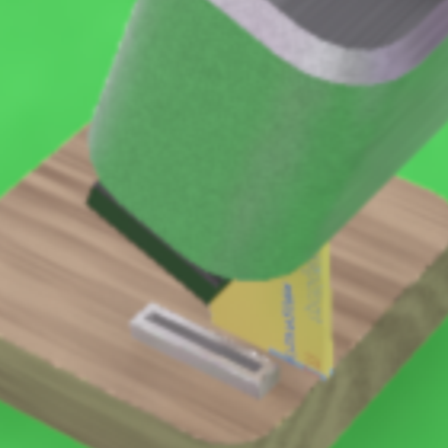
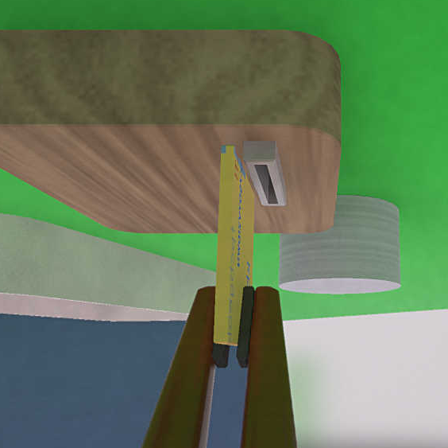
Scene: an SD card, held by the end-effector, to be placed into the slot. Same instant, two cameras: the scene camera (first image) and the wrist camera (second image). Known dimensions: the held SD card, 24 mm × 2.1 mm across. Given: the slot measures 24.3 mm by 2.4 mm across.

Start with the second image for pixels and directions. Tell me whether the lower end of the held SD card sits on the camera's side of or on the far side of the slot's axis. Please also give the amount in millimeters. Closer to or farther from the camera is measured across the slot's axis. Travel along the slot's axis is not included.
Camera's side, 11.0 mm
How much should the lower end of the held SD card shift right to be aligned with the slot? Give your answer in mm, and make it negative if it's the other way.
+5.5
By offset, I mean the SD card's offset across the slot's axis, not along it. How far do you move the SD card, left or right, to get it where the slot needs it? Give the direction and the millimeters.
5.5 mm right
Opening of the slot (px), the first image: (203, 341)
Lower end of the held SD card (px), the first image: (271, 348)
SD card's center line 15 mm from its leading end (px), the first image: (267, 285)
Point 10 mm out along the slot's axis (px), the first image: (199, 299)
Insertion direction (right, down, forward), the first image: [0.02, 0.76, 0.65]
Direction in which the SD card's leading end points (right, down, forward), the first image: [0.00, 0.75, 0.66]
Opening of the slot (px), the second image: (267, 186)
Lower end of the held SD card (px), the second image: (240, 173)
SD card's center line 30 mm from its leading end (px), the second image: (235, 333)
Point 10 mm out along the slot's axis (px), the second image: (266, 232)
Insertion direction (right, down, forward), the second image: [0.00, -0.99, 0.15]
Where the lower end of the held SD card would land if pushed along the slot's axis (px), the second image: (240, 165)
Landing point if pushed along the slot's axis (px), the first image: (271, 354)
